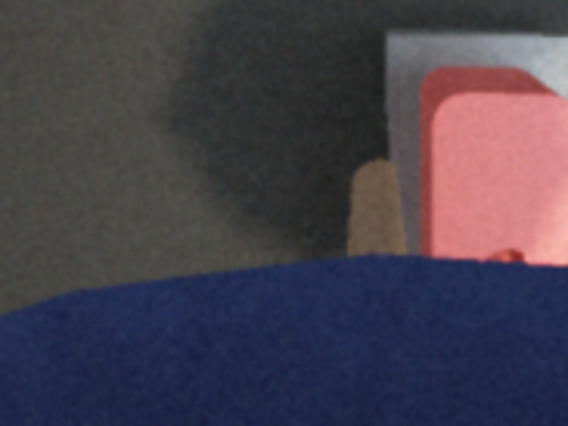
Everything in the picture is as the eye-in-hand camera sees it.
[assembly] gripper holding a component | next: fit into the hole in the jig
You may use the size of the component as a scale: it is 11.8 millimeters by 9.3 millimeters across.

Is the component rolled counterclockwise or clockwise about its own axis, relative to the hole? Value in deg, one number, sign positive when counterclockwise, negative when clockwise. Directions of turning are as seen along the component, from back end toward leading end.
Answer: 0
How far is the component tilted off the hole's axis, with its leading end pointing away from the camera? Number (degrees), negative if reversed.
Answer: 0
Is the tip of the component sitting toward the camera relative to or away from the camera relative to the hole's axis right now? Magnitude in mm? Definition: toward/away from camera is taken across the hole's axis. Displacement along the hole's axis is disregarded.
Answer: Toward, 28.8 mm
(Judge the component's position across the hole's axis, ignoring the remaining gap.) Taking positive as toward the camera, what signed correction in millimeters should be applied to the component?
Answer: -28.8 mm
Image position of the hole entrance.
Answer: (507, 275)
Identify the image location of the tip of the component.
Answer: (379, 187)
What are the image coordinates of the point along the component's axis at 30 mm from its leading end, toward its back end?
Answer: (382, 238)
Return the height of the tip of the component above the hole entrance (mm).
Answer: 2.5 mm
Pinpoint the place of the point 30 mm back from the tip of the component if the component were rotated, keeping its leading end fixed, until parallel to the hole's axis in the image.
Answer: (382, 238)
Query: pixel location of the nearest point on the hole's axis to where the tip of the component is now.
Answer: (508, 279)
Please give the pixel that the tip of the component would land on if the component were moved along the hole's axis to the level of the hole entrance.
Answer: (379, 183)
